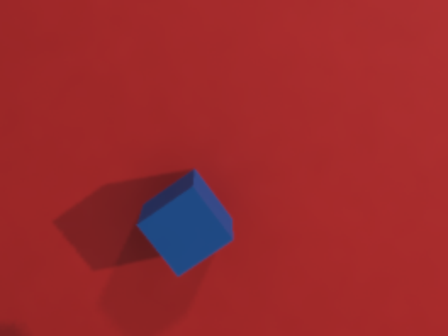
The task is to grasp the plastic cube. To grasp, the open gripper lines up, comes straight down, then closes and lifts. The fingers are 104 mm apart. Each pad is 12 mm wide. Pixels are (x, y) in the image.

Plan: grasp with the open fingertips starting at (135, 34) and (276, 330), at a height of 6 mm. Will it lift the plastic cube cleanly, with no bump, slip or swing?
Yes
